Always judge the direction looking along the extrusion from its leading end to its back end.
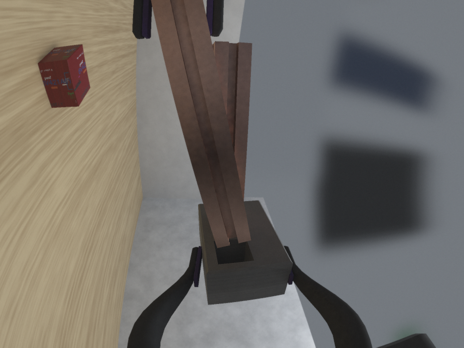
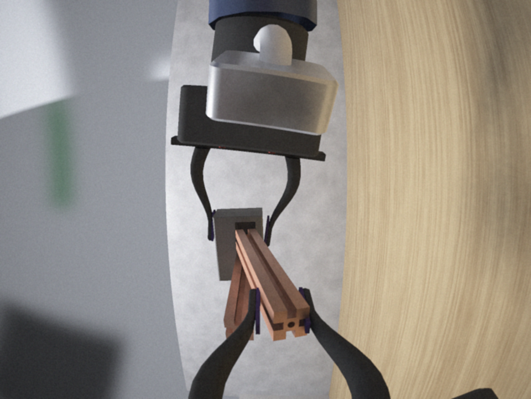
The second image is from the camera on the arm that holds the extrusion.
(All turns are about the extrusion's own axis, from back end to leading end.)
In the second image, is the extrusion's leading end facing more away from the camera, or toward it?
away

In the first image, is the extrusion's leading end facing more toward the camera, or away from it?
away

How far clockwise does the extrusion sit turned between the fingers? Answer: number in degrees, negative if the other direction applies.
0
